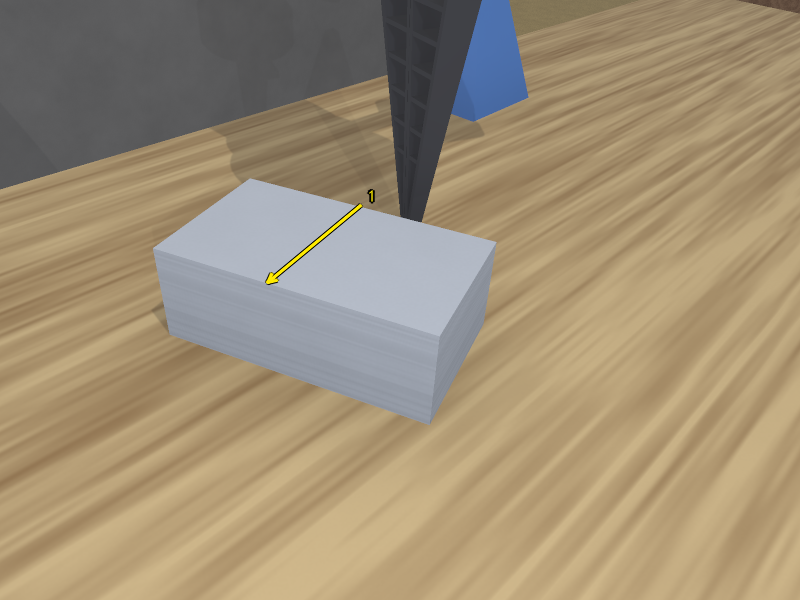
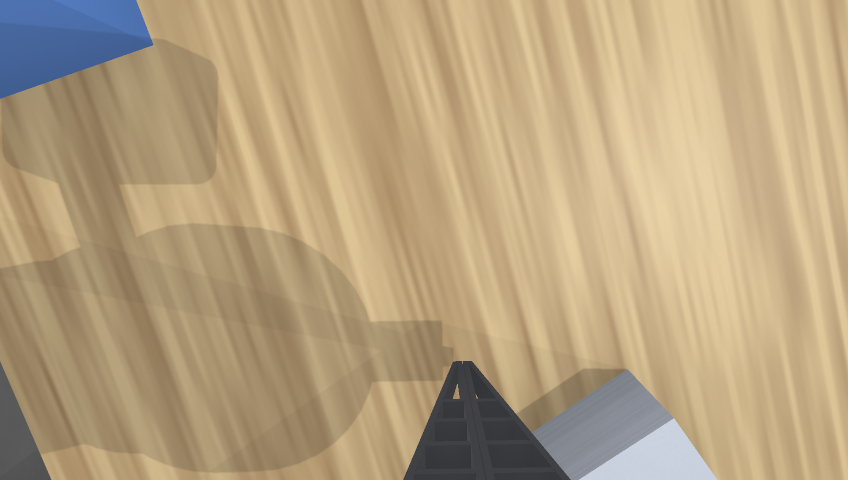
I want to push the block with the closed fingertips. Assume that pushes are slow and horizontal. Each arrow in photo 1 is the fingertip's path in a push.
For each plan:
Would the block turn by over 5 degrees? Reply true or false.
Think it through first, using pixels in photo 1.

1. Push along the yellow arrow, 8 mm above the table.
Center of mass: (330, 289)
Path: (360, 205) to (267, 282)
Looking along the push, its line passes 26 mm right of the center of mass.
Pushing on the right turns it counterclockwise.
Answer: true
